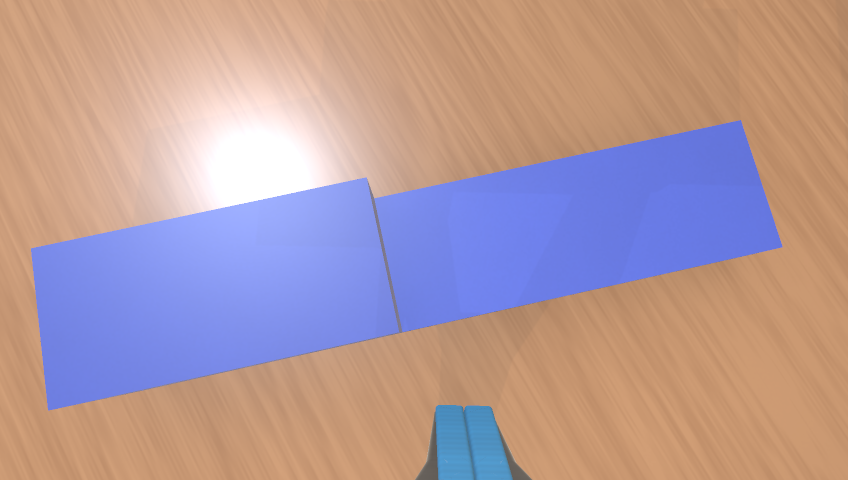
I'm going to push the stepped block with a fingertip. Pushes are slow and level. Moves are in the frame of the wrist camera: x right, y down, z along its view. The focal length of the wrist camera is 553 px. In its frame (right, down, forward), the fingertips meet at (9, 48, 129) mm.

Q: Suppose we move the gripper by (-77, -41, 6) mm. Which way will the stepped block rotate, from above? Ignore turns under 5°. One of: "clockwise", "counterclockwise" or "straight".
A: clockwise
